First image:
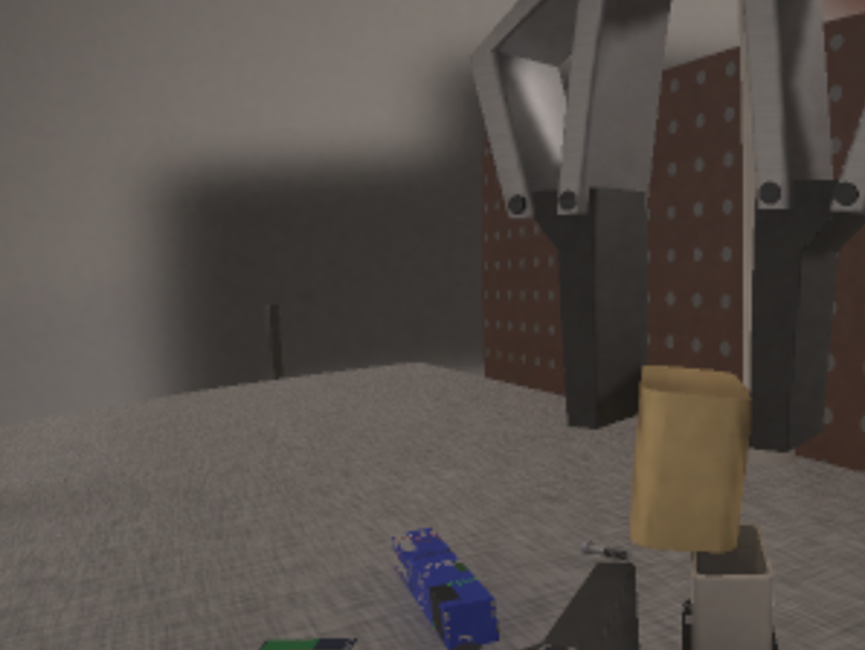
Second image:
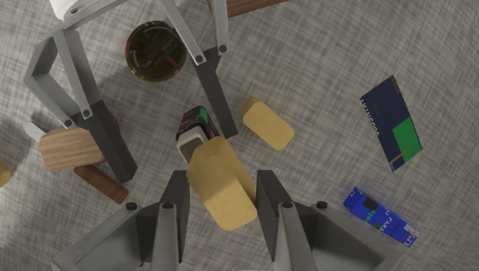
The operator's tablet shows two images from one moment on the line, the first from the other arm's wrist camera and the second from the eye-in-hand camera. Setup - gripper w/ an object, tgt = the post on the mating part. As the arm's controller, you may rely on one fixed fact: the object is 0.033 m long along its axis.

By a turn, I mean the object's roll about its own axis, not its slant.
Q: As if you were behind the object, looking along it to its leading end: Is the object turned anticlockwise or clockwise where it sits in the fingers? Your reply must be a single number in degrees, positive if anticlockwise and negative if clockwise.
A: 32

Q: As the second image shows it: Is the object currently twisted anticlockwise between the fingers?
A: yes

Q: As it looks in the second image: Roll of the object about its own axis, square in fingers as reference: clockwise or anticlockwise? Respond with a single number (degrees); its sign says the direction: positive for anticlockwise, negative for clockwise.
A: 32

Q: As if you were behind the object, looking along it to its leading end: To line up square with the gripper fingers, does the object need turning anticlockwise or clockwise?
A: clockwise
